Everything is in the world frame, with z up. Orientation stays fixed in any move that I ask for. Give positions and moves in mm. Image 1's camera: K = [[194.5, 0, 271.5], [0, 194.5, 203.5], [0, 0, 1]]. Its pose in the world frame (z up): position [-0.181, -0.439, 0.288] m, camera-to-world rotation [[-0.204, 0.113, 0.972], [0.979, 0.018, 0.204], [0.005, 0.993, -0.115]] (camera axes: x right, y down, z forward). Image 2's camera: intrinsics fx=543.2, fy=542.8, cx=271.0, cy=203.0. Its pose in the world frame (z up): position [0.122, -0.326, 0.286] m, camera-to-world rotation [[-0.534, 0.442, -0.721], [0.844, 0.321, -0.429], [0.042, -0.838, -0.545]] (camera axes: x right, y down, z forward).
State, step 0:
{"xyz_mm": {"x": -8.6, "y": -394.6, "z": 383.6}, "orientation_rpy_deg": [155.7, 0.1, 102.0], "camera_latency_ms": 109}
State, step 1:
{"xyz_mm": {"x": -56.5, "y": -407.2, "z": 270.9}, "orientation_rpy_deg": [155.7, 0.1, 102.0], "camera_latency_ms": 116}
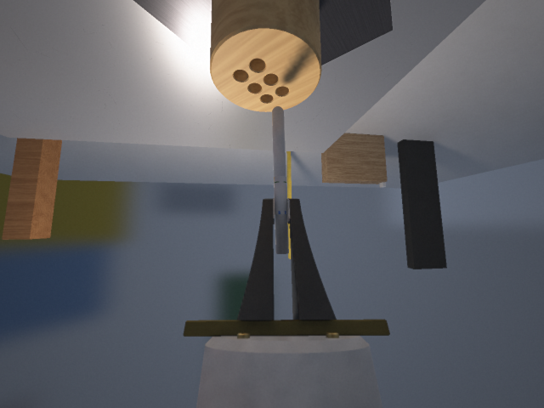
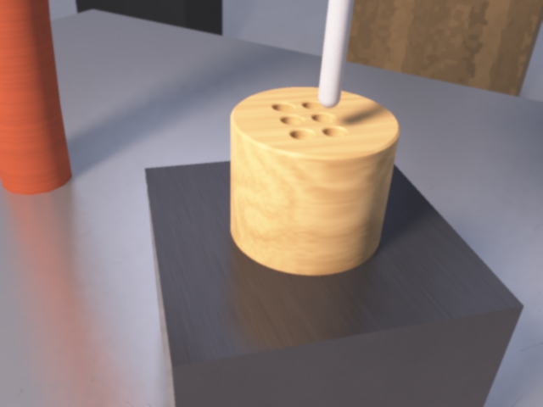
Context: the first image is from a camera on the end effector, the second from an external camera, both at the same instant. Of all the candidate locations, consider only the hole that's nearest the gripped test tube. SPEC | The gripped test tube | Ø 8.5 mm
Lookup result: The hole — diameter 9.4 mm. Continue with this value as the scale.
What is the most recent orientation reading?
[155.7, 0.1, 102.0]
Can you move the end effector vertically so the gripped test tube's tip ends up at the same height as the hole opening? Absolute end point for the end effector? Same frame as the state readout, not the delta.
{"x": -56.5, "y": -407.2, "z": 260.5}
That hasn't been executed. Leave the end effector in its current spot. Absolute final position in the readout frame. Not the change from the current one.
{"x": -56.5, "y": -407.2, "z": 270.9}
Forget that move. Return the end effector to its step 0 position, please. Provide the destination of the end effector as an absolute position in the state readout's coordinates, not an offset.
{"x": -8.6, "y": -394.6, "z": 383.6}
